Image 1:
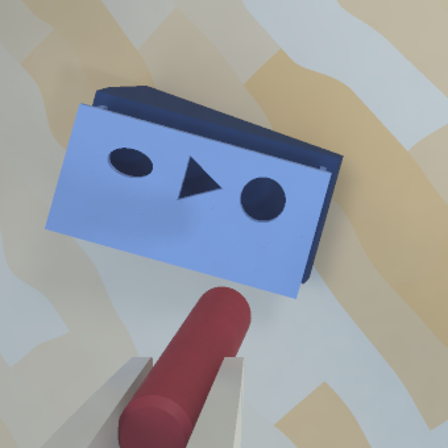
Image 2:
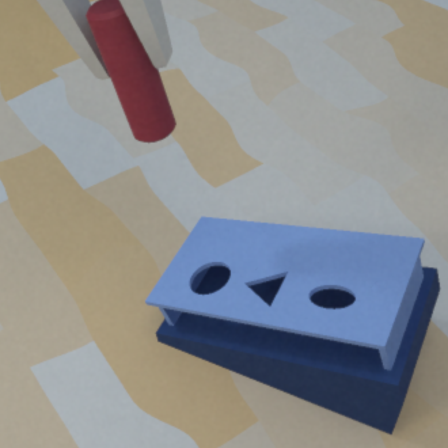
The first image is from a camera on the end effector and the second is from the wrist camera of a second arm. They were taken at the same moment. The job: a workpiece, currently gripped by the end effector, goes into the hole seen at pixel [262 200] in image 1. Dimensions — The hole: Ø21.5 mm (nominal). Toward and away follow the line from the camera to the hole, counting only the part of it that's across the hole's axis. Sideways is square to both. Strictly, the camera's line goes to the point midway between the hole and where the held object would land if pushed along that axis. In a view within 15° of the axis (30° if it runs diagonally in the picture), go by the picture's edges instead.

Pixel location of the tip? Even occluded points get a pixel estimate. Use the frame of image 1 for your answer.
(224, 312)
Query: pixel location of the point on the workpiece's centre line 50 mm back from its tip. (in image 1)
(161, 423)
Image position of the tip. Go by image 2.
(155, 132)
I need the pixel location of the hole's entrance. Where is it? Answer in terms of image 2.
(210, 277)
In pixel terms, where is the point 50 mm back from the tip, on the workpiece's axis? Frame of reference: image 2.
(114, 18)
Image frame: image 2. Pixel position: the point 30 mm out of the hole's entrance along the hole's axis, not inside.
(187, 234)
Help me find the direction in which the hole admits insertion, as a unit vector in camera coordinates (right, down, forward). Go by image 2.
[0.29, 0.69, 0.66]
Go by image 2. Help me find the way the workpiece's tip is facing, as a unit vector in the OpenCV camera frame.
[0.20, 0.71, 0.68]
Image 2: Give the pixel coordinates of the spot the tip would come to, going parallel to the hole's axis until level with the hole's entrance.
(218, 259)
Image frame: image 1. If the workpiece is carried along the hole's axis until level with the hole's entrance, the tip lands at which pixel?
(259, 225)
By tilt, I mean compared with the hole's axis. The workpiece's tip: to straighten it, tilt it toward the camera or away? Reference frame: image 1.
Away, by 3°.
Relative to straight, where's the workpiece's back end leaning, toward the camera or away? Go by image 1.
It's leaning away from the camera.
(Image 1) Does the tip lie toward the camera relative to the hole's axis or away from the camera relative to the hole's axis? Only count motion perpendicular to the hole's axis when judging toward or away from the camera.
away
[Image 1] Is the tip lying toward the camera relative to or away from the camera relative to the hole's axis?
away
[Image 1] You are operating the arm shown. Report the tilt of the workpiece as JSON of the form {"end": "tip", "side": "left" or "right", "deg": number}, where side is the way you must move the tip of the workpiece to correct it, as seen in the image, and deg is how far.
{"end": "tip", "side": "left", "deg": 5}
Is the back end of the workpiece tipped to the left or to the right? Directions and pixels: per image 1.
left
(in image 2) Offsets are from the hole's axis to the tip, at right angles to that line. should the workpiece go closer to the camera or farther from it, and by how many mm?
closer to the camera, 9.3 mm
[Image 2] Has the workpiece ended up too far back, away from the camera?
Yes
